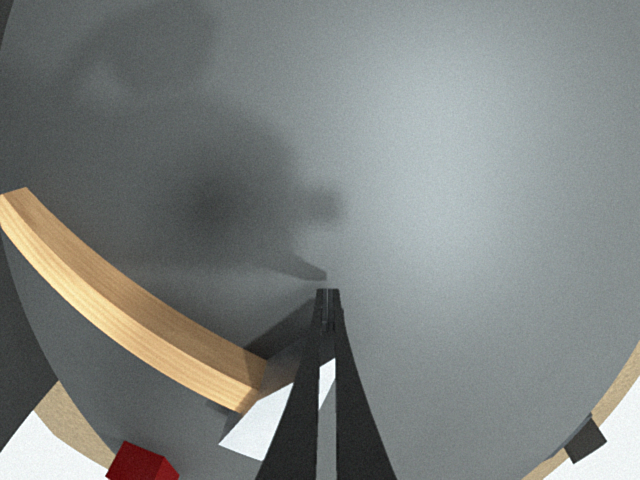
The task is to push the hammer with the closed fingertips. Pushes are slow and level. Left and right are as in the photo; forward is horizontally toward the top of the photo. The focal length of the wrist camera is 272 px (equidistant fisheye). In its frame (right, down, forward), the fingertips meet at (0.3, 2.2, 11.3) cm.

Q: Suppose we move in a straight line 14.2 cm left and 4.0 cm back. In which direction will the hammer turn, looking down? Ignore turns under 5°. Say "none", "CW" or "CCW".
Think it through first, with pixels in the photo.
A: The push goes from (327, 292) to (105, 331).
In the photo, it goes mostly left.
The center of mass is at (253, 396). Projected to the push's height, it's at (255, 390).
The push's line passes above the center of mass.
Pushing left, above the center of mass, turns it counterclockwise.
Answer: CCW

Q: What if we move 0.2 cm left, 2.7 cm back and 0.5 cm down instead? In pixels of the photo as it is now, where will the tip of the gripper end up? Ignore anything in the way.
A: (322, 333)
